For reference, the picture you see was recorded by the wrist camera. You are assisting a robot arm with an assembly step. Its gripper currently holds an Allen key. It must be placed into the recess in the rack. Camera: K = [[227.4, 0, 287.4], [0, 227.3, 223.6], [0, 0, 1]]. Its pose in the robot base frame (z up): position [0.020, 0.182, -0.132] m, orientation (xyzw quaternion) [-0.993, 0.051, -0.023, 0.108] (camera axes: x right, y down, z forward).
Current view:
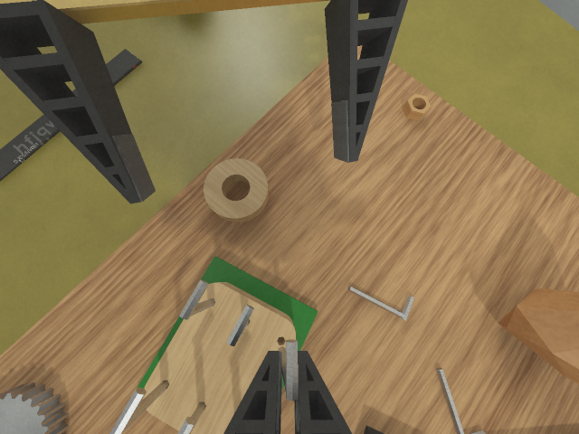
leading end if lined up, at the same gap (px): (281, 350)
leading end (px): (281, 350)
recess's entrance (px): (281, 341)

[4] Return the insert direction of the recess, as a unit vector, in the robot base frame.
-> [0.00, 0.00, -1.00]

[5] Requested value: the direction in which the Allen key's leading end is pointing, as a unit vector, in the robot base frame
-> [-0.07, -0.01, -1.00]

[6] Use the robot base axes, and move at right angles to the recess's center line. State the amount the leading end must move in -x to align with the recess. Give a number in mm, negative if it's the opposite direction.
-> 0.2
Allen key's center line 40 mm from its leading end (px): (292, 390)
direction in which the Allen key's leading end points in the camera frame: [-0.10, 0.23, 0.97]

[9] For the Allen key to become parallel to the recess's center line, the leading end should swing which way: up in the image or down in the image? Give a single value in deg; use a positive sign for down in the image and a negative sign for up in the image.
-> -1.1
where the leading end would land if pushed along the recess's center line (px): (281, 340)

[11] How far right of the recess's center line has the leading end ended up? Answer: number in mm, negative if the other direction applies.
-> 0.2
